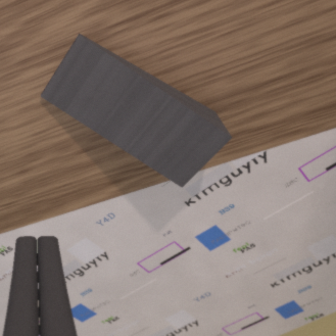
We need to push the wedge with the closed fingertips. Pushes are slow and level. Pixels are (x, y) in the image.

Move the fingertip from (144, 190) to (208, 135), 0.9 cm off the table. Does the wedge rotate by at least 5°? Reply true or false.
true
